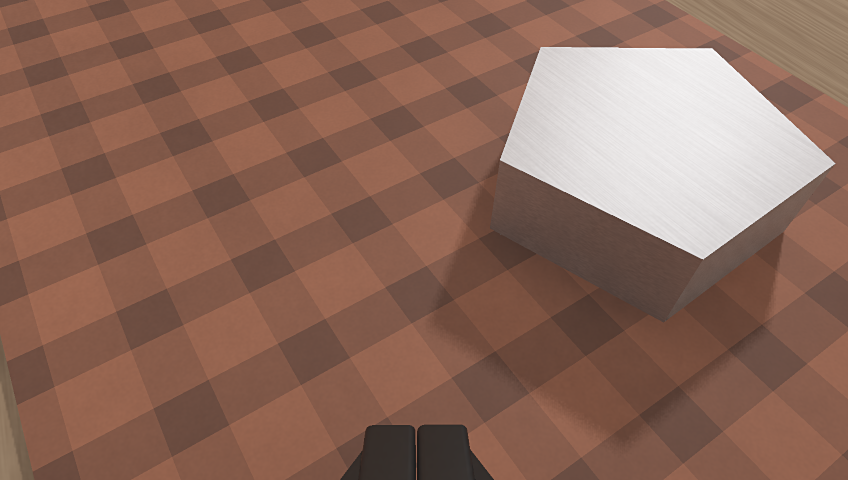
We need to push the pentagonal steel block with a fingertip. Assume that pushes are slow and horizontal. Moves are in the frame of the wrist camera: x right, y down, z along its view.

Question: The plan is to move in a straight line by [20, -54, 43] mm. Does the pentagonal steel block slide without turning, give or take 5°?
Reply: No.

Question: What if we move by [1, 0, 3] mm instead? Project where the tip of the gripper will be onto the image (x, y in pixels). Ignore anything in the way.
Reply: [421, 450]

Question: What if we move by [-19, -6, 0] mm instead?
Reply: [292, 419]
